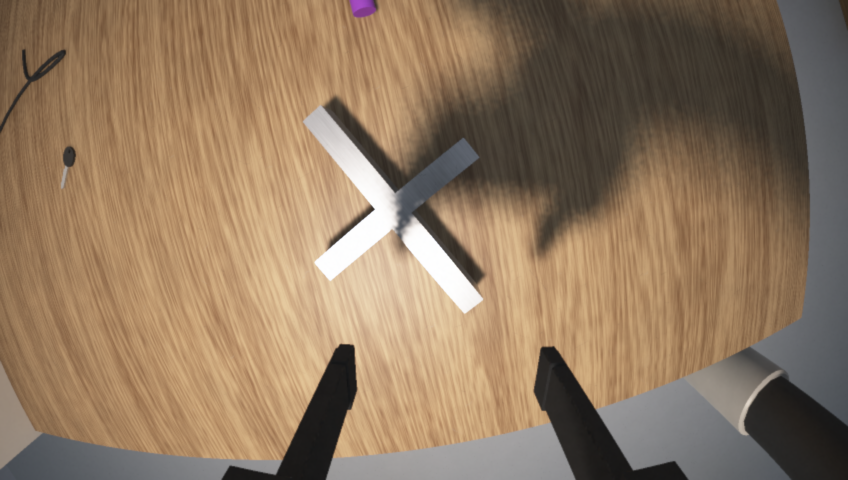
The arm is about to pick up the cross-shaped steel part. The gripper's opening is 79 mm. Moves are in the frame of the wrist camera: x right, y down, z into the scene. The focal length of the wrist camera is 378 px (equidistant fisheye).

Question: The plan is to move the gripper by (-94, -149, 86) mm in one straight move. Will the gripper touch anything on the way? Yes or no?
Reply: No
